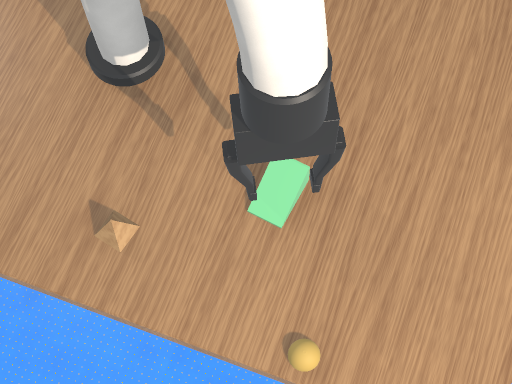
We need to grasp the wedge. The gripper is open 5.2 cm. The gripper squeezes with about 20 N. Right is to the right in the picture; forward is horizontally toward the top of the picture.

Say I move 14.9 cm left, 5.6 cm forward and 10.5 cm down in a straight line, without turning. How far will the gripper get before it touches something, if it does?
About 17.7 cm
